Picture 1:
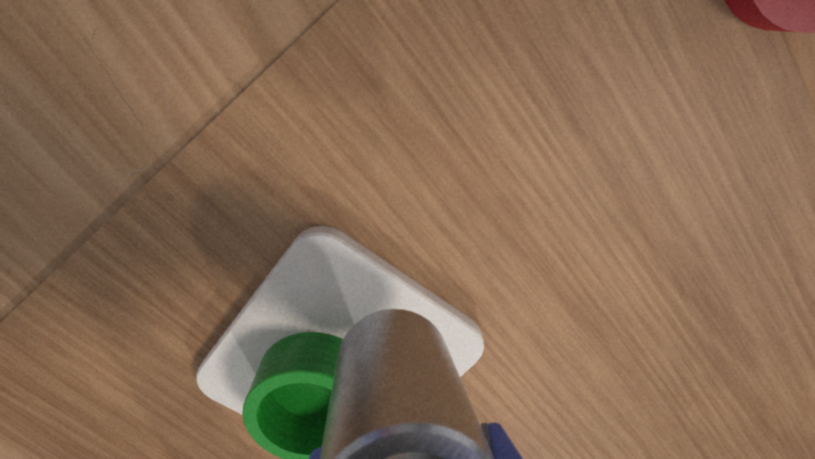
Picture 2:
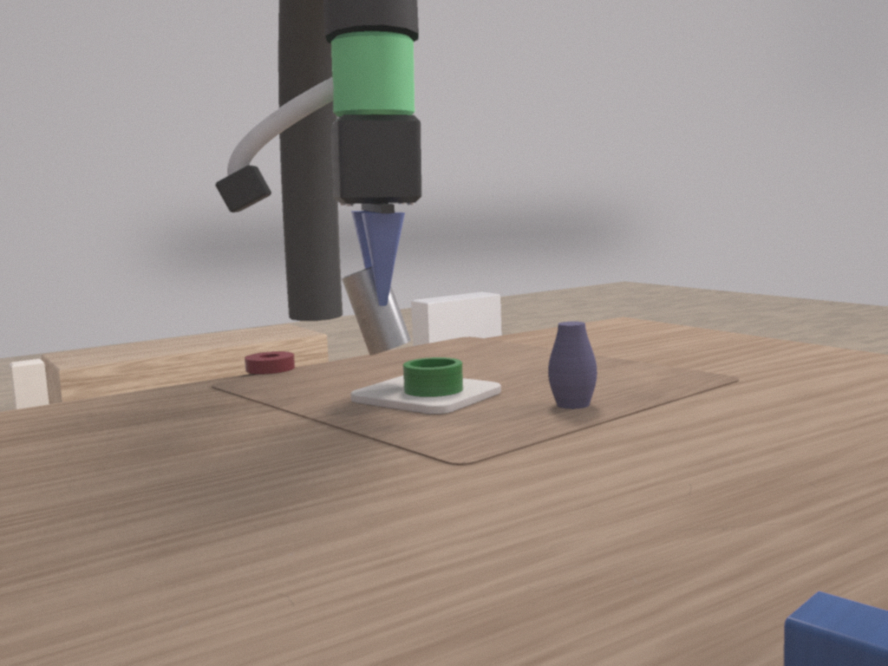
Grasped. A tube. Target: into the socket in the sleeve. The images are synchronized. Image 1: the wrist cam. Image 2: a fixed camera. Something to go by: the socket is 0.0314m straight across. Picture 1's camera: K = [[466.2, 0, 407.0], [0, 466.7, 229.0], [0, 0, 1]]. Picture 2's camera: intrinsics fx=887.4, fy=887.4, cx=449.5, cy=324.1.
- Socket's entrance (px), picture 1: (306, 420)
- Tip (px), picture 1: (393, 362)
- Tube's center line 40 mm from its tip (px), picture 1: (403, 449)
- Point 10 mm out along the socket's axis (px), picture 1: (299, 447)
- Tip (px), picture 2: (390, 347)
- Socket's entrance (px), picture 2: (432, 362)
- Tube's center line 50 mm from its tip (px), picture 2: (366, 281)
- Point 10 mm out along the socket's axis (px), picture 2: (431, 348)
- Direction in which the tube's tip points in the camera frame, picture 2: [0.34, 0.94, 0.08]
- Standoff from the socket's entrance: 6.7 mm
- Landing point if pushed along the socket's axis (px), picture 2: (390, 356)
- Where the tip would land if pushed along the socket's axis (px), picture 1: (393, 347)

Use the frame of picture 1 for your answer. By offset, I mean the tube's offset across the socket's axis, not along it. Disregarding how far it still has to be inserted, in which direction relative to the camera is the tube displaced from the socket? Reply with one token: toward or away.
toward

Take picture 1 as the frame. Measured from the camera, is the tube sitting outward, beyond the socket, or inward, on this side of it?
Inward

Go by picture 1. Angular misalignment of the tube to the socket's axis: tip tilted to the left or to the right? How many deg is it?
Left, 1°

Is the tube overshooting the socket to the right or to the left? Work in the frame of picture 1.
right

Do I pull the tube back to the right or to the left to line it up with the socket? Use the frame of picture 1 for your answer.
left

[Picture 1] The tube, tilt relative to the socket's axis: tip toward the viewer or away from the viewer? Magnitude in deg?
Away, 18°
